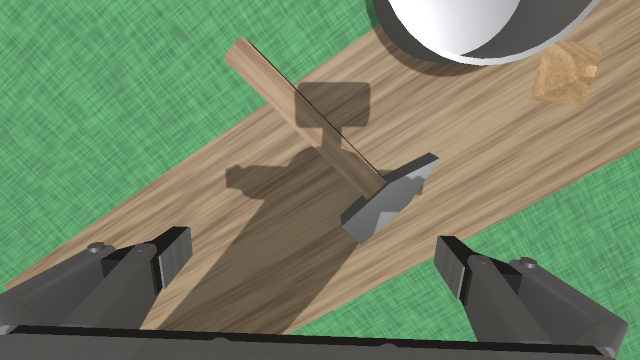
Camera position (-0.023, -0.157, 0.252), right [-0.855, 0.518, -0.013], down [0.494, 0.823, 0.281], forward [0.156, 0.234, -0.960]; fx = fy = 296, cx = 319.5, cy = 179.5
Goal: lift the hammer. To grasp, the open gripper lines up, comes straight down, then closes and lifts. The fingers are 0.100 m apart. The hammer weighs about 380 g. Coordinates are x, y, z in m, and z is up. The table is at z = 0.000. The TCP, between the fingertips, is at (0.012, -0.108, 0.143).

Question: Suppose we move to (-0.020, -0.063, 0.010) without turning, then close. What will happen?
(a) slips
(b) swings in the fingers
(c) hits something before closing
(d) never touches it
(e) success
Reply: e

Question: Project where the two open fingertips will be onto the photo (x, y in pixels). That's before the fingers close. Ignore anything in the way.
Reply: (320, 190) and (436, 194)

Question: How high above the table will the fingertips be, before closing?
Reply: 0.010 m

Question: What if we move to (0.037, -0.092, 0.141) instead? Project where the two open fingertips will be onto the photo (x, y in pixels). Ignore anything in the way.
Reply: (171, 294) and (397, 302)

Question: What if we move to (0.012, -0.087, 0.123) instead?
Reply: (235, 253) and (438, 261)

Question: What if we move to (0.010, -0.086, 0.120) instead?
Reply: (241, 251) and (441, 258)

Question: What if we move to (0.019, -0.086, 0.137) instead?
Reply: (216, 279) and (437, 287)

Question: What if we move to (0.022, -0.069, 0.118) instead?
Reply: (242, 284) and (432, 291)

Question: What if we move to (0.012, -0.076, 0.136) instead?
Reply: (241, 287) and (459, 295)

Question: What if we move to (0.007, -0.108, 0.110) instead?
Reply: (226, 205) and (421, 212)

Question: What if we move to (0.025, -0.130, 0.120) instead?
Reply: (160, 195) and (371, 202)
